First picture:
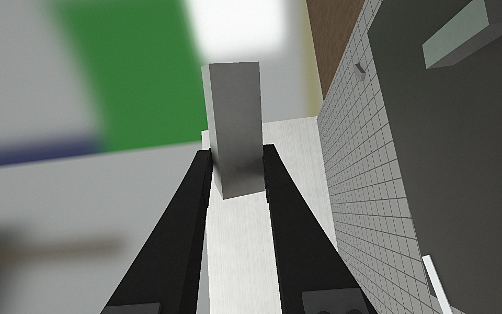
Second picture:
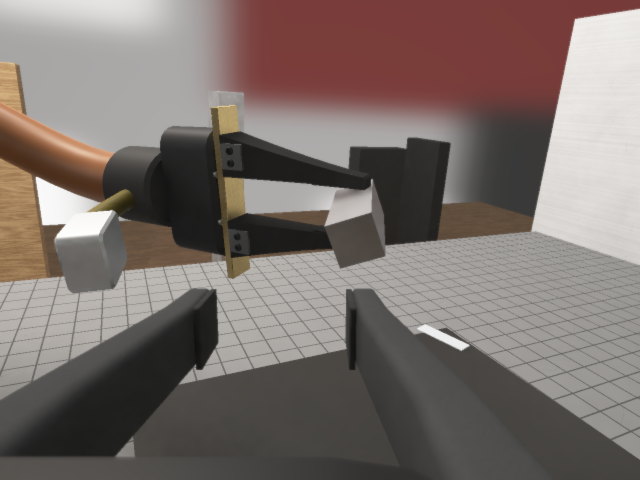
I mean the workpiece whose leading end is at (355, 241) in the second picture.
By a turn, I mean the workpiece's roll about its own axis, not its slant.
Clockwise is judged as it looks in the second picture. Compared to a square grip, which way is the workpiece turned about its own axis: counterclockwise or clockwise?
Counterclockwise
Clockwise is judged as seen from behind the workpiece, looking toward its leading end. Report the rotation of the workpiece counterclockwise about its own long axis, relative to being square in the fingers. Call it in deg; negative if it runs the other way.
-18
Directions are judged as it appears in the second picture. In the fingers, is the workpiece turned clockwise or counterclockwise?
Counterclockwise
